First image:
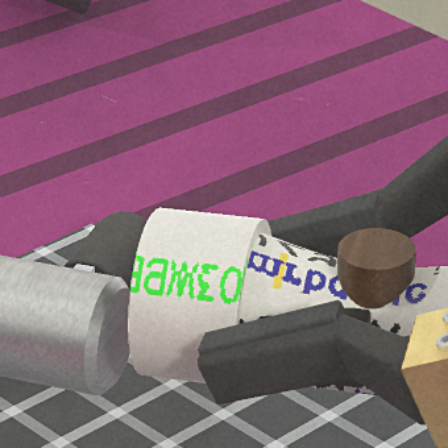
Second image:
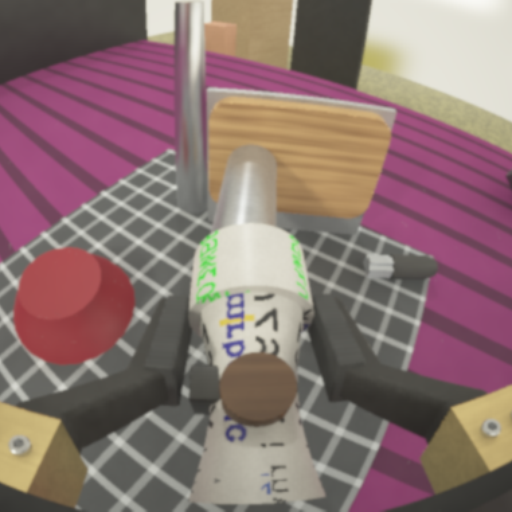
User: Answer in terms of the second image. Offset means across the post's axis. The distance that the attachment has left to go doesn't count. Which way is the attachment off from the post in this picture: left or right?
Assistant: right
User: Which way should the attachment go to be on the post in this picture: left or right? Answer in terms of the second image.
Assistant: left
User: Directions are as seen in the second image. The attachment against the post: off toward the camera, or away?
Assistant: toward the camera
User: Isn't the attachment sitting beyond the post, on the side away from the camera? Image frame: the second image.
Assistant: No
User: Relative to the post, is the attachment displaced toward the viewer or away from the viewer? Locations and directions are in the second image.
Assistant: Toward the viewer
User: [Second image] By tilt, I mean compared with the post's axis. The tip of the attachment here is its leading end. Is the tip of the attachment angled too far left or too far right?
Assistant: Too far left
